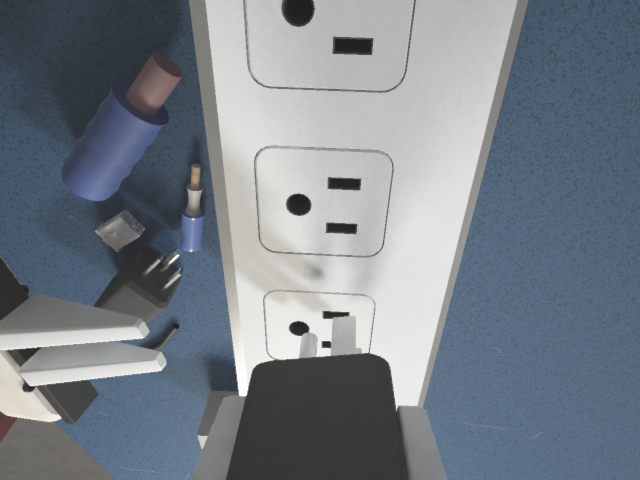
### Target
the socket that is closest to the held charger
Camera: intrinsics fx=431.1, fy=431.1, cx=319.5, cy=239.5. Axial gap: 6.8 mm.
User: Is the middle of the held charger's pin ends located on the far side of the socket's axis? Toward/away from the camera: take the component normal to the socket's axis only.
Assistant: No

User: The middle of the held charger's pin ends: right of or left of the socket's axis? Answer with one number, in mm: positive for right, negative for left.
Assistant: 3.5

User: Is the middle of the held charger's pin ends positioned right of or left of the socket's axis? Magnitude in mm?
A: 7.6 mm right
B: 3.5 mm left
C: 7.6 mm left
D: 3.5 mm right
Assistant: D

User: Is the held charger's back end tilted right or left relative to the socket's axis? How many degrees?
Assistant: Left, 1 degree

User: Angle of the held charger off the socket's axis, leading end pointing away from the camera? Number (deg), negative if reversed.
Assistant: 0

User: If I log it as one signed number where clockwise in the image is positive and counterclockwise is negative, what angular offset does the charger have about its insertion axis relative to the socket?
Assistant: -12°

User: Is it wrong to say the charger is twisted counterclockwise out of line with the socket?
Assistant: No
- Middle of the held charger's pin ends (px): (329, 335)
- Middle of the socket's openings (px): (318, 329)
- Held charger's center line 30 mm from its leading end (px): (324, 432)
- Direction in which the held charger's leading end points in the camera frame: [0.06, -0.55, 0.83]
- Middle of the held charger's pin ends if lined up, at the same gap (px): (317, 346)
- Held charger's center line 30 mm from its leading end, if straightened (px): (325, 433)
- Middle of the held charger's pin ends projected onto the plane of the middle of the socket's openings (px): (330, 318)
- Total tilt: 1 degree
